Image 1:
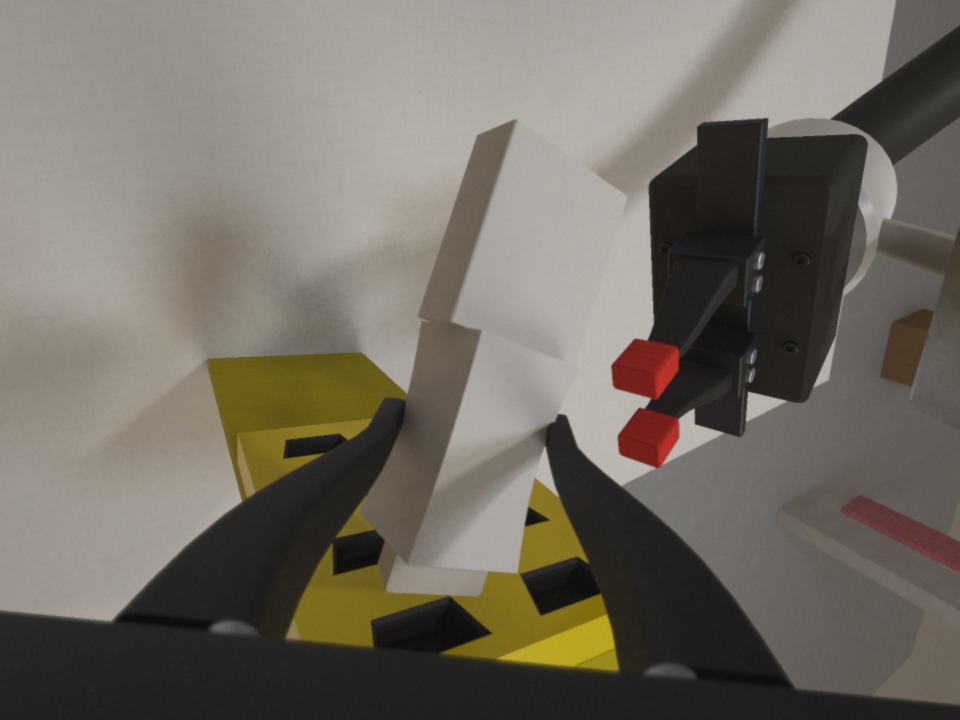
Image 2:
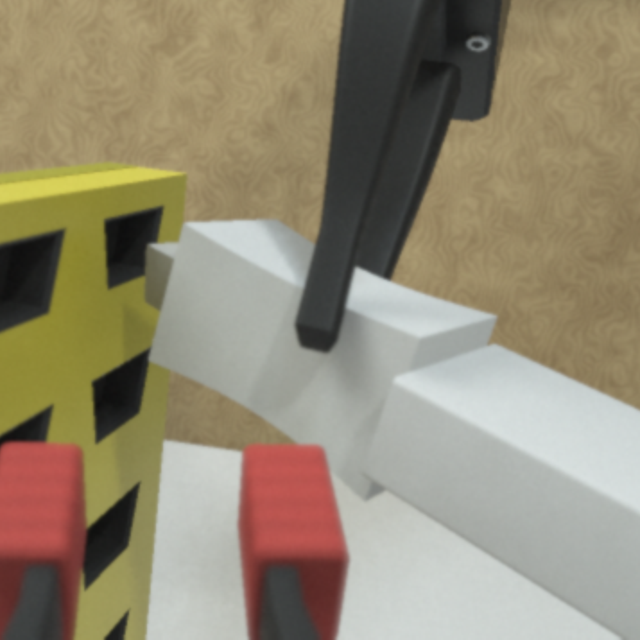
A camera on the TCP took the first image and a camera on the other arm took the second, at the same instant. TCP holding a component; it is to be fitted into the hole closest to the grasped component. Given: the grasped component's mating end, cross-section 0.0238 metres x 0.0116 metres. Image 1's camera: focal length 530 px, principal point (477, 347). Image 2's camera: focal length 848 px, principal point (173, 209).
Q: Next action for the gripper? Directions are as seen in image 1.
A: Tilt the component's back end 11 degrees left and 19 degrees closer to the camera, pivoting on its tip. Move the component 1.5 mm right and 2.3 mm closer to the camera. Then push it straight in.
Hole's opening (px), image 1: (424, 629)
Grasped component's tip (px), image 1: (422, 581)
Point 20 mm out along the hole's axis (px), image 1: (433, 551)
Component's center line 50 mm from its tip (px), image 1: (492, 362)
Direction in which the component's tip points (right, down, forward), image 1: [-0.30, 0.95, -0.07]
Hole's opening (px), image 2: (133, 246)
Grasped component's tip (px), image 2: (180, 268)
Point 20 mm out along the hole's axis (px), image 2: (229, 262)
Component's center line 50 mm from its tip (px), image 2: (408, 390)
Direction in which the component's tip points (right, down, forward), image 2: [-0.70, -0.33, 0.63]
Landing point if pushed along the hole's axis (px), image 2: (132, 259)
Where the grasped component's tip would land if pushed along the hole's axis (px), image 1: (418, 620)
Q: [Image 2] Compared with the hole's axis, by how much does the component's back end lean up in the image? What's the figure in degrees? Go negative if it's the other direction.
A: -14
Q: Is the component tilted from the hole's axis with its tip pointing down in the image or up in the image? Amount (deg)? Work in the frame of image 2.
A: Up, 14 degrees
